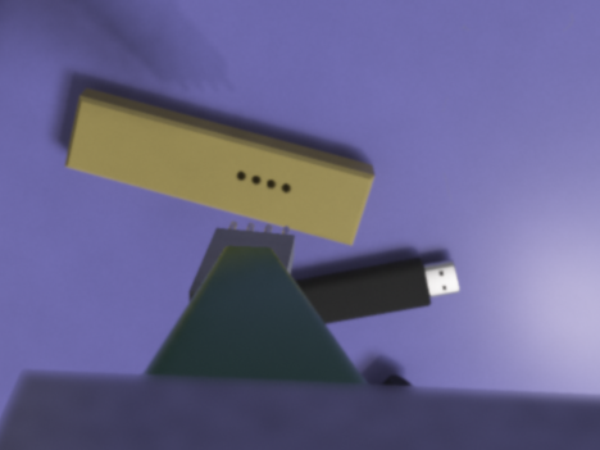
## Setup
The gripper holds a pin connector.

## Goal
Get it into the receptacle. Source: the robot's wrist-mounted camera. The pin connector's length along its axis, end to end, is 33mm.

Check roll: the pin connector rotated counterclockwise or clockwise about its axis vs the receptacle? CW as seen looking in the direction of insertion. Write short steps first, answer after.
Across its tip, its midline runs from [230, 223] to [289, 229]
Matched to the receptacle, that would run from [231, 217] to [288, 235]
So it's rolled about 13° counterclockwise
=> counterclockwise
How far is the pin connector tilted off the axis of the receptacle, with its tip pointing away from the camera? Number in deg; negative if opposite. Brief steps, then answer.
Tip at [260, 226]
10 mm back along its center line: [253, 248]
If it were straight, that would be at [257, 247]
The difference has a component of 1.7 px farther from the camera
At about 4.92 px/mm, that's 1.7 / 4.92 = 0.3 mm
Its back end leans asin(0.3 / 10) = 2° that way, so its tip points closer to the camera
=> -2
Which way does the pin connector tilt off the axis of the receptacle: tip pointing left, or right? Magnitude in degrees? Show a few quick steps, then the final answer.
Tip at [260, 226]
10 mm back along its center line: [253, 248]
If it were straight, that would be at [257, 247]
The difference has a component of 4.1 px left
At about 5.37 px/mm, that's 4.1 / 5.37 = 0.8 mm
Its back end leans asin(0.8 / 10) = 5° that way, so its tip points right
=> 5° right
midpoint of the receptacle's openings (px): [263, 182]
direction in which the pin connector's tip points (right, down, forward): [0.20, -0.29, 0.94]
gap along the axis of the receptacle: 26.4 mm
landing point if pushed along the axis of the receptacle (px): [266, 181]
